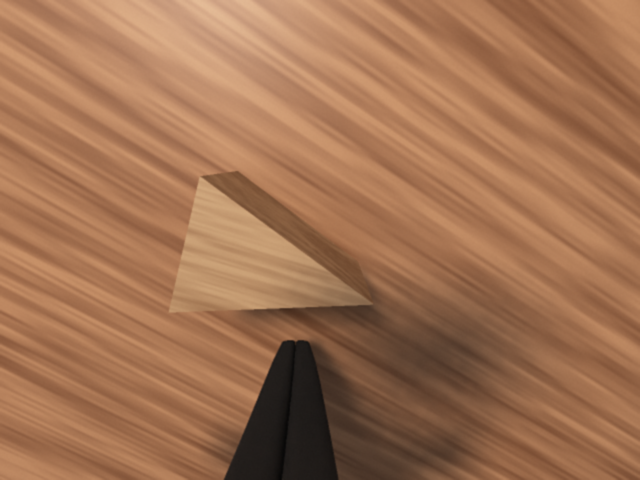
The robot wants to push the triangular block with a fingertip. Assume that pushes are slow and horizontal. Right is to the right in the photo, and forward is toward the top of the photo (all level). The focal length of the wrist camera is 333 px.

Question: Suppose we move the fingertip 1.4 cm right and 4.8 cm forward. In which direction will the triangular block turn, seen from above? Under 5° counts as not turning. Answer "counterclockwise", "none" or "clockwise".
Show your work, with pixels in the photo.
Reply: The push goes from [295, 344] to [329, 232].
In the photo, it goes mostly up.
The center of mass is at [261, 248]. Projected to the push's height, it's at [266, 240].
The push's line passes right of the center of mass.
Pushing up, right of the center of mass, turns it counterclockwise.
Answer: counterclockwise

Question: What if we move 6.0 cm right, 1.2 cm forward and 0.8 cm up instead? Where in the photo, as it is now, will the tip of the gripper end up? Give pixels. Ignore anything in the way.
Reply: [451, 329]
